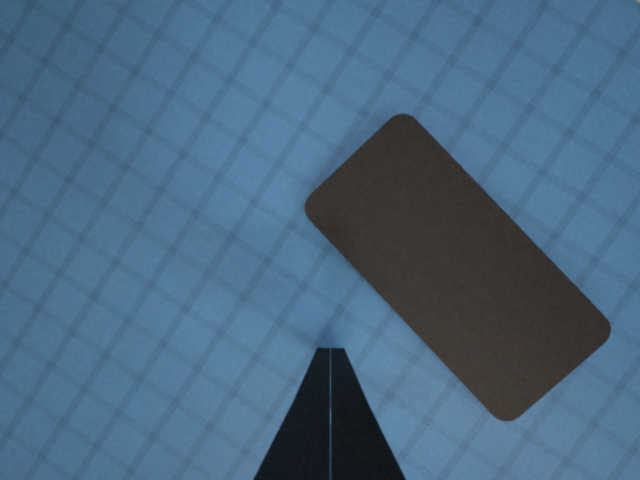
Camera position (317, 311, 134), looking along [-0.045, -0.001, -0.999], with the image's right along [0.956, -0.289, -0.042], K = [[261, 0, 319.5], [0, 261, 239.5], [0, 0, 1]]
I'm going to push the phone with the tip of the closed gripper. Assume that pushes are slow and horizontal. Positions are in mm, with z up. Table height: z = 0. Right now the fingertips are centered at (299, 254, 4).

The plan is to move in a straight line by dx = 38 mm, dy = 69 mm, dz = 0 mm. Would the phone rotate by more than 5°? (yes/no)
yes
